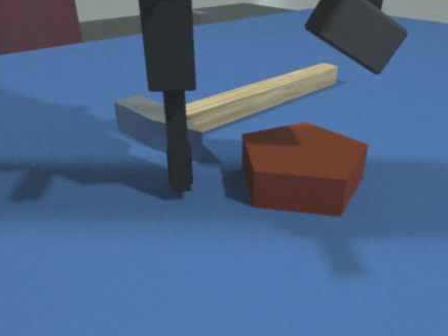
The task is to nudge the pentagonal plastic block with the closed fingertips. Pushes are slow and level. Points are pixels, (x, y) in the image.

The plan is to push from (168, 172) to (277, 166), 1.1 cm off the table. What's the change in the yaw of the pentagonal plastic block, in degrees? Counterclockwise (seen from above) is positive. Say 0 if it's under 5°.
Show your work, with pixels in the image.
In the image, it goes mostly right.
The center of mass is at (301, 165).
The push's line passes through the center of mass.
Pushing right, through the center of mass, slides it with almost no turn.
Answer: 0
